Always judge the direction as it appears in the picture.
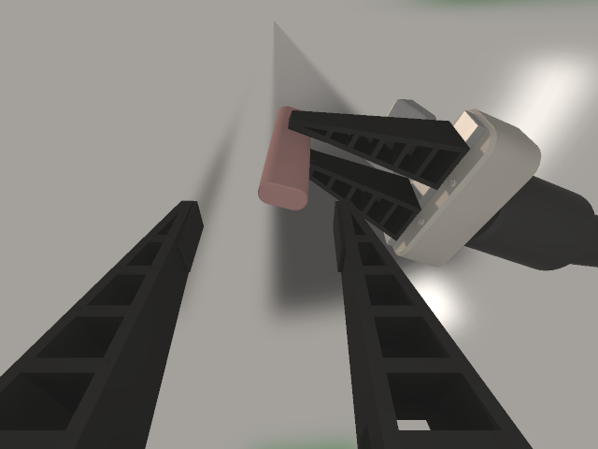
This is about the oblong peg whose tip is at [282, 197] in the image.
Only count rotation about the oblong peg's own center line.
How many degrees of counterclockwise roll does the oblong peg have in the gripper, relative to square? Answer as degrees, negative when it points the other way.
5.5
